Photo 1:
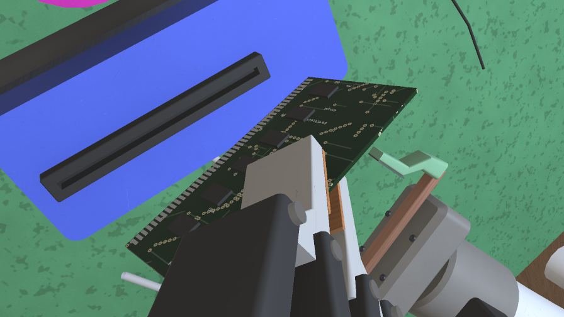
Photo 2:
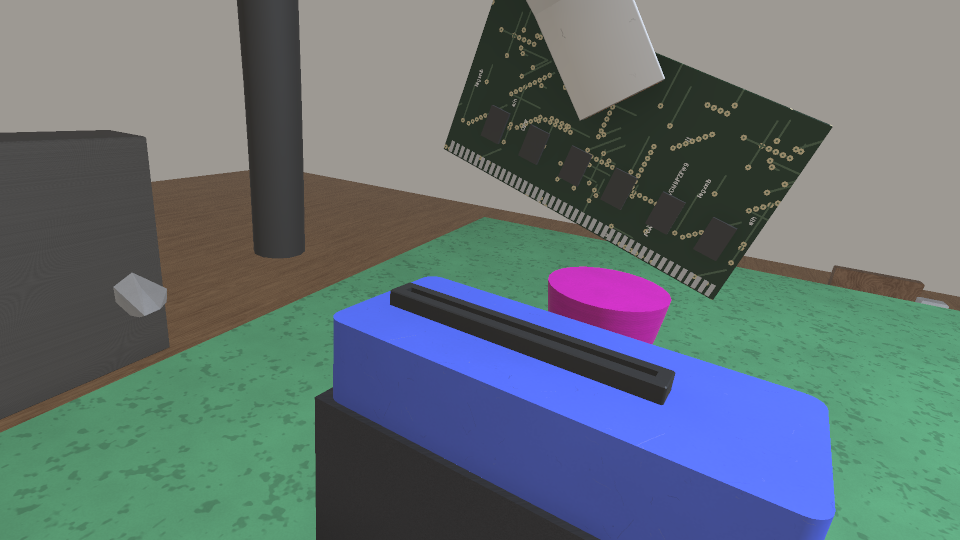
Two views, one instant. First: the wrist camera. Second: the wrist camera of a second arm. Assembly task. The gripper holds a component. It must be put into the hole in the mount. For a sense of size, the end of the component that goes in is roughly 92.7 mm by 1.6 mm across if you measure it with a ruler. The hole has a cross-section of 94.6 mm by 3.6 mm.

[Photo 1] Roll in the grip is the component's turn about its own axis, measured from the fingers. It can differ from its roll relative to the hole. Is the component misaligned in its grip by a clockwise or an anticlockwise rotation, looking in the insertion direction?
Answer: Clockwise

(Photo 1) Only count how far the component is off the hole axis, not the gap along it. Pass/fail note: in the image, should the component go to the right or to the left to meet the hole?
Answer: To the left

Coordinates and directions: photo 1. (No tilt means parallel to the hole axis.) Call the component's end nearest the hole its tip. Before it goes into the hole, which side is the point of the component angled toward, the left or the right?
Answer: It's angled toward the left.

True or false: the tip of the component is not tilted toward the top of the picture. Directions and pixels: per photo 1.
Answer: True

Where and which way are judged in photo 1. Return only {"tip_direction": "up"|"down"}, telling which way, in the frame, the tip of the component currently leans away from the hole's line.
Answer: {"tip_direction": "down"}

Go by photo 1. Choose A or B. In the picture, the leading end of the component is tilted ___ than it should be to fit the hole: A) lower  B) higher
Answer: A

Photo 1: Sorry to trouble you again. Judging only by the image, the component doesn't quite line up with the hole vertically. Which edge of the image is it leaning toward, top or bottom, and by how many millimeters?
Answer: Top, 1.4 mm

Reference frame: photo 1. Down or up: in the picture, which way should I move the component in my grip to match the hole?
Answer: down

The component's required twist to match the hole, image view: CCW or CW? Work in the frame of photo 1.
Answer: CW
